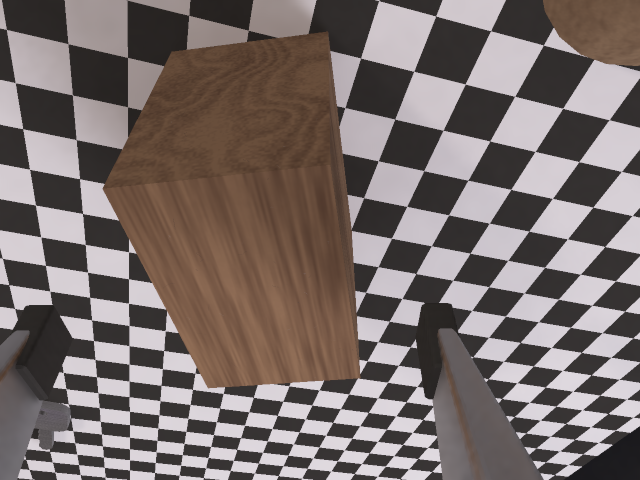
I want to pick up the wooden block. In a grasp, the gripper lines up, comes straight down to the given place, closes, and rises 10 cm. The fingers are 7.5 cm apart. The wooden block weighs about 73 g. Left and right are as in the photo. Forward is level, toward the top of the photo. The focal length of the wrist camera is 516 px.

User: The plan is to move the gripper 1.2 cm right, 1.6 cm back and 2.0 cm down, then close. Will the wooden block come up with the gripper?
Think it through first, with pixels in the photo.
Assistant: Open fingertips: [159, 298] and [445, 296]
Their height above the table: 3.1 cm
Way in: clear.
The fingers overlap it by 2.1 cm from their tips.
Width at the pads: 3.9 cm
Once gripped, the pads press on it about 5° from head-on.
Weight: about 73 g
Center of mass: [266, 215], 2.5 cm horizontally from the middle of where it's gripped
The pads can hold that.
Answer: Yes.

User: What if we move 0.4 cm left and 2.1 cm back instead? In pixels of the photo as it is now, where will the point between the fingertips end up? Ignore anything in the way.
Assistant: [231, 376]

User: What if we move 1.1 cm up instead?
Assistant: [234, 364]

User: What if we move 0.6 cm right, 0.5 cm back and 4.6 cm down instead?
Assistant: [282, 201]
